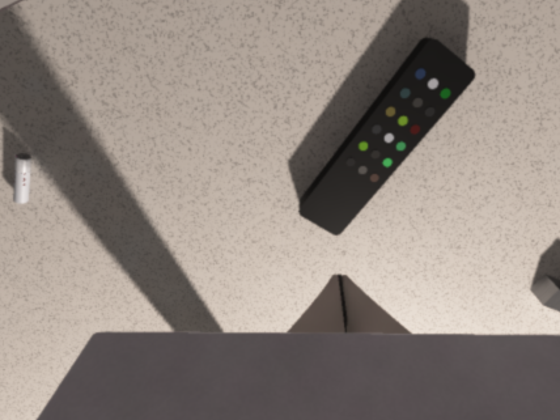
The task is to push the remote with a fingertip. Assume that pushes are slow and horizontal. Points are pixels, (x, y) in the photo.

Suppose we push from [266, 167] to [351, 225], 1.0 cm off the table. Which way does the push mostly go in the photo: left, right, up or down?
right

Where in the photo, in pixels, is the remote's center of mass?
[376, 146]

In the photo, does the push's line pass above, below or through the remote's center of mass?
Below it

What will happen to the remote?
It slides, and turns counterclockwise by about 30° (seen from above).
